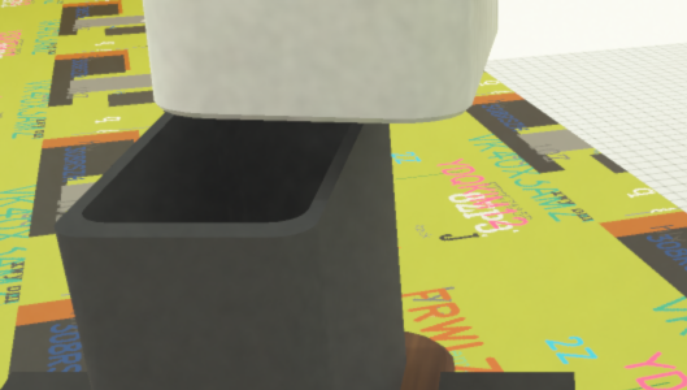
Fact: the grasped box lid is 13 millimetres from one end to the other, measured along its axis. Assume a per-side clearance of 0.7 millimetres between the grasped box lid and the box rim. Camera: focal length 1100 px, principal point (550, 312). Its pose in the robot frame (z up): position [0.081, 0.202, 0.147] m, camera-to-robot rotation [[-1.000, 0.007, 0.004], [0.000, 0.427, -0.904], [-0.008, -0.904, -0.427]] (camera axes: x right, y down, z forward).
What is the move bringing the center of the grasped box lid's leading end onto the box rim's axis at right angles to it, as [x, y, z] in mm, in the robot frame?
[5.6, 6.1, -0.3]
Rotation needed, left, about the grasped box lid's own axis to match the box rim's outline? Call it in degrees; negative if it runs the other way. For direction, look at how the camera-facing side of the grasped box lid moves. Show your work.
Across its leading end, its midline runs from (227, 58) to (487, 65)
Matched to the box rim, that would run from (226, 58) to (487, 65)
So it's rolled about 1° left
=> -1
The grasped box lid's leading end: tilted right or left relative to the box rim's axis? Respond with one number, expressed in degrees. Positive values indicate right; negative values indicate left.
-3
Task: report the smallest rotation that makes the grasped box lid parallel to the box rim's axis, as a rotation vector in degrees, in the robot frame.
[-5, 1, 0]
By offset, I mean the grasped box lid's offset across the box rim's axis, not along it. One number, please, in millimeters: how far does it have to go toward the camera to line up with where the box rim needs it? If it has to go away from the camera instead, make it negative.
+4.7 mm
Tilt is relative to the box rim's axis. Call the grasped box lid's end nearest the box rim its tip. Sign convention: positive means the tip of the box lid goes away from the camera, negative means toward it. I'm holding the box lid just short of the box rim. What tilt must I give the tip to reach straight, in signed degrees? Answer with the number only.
5
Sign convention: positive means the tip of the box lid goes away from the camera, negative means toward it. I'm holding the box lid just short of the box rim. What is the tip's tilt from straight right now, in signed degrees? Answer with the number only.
-5
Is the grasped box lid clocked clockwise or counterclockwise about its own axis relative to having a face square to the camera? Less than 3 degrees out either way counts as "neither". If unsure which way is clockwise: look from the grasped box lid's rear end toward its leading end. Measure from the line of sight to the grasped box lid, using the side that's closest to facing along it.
clockwise
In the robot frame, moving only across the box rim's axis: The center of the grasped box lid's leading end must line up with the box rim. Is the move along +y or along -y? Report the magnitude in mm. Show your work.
Move right ≈ -6.8 mm, along [-0.97, -0.22, 0.00]
Move to the far side ≈ -4.7 mm, along [0.22, -0.97, 0.05]
y: -6.8 × -0.22 + -4.7 × -0.97 = 6.1 mm
=> +y, 6.1 mm
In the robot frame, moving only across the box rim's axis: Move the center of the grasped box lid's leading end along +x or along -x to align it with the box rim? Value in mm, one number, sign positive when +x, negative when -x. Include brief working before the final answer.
Move right ≈ -6.8 mm, along [-0.97, -0.22, 0.00]
Move to the far side ≈ -4.7 mm, along [0.22, -0.97, 0.05]
x: -6.8 × -0.97 + -4.7 × 0.22 = 5.6 mm
=> 5.6
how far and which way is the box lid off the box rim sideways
6.8 mm right
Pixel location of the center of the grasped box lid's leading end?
(357, 61)
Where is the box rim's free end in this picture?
(249, 136)
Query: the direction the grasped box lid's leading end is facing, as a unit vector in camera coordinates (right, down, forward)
[-0.03, 0.92, 0.39]
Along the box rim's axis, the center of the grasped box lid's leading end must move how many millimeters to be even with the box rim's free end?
2.7 mm
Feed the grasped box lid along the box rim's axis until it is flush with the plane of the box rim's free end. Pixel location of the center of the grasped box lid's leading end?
(360, 104)
